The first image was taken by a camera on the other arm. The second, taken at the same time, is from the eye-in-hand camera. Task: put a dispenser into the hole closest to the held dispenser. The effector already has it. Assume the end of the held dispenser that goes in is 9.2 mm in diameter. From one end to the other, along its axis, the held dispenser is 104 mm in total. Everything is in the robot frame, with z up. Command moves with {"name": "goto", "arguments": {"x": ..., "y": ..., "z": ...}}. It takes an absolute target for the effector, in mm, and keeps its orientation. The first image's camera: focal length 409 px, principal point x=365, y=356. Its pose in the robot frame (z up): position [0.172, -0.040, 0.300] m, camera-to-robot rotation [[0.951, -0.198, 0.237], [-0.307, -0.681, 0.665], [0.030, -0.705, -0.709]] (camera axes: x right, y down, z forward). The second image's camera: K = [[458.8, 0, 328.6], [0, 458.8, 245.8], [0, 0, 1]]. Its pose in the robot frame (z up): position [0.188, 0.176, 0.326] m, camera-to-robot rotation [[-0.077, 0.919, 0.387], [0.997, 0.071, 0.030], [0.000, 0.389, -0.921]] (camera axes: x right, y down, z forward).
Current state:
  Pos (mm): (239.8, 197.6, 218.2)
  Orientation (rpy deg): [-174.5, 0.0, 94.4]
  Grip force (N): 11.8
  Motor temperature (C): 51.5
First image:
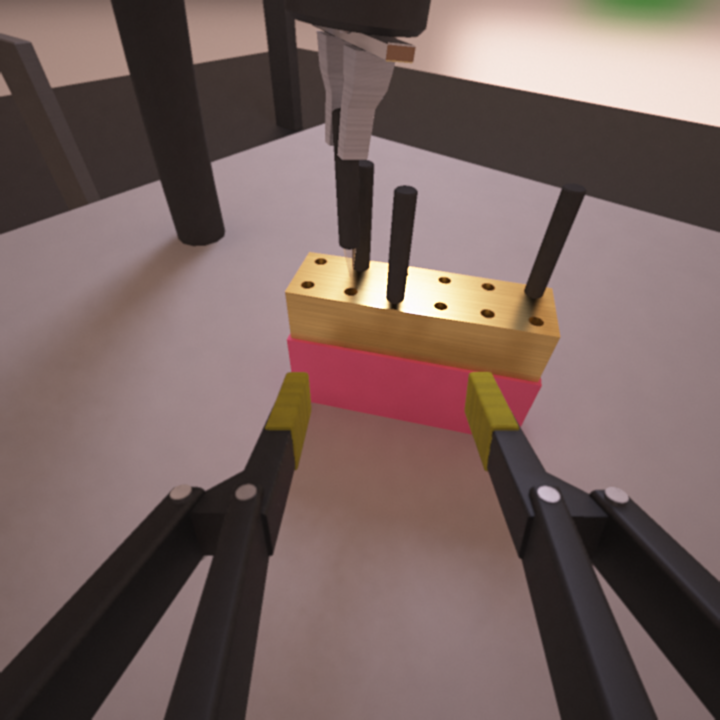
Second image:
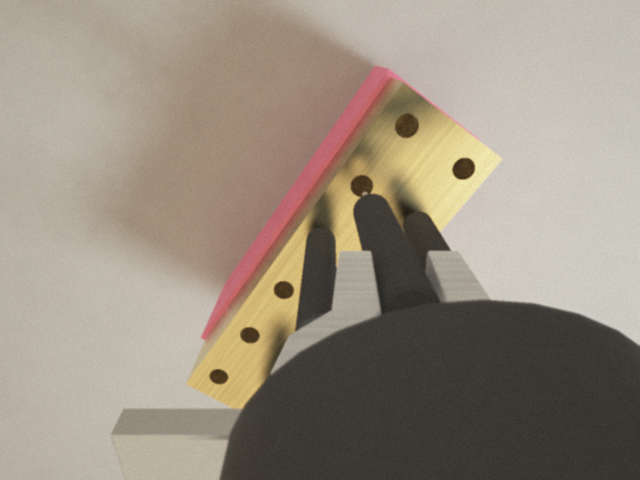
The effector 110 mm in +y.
{"name": "goto", "arguments": {"x": 239.8, "y": 307.6, "z": 218.2}}

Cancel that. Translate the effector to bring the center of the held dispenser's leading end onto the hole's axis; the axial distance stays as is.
{"name": "goto", "arguments": {"x": 239.8, "y": 197.1, "z": 218.2}}
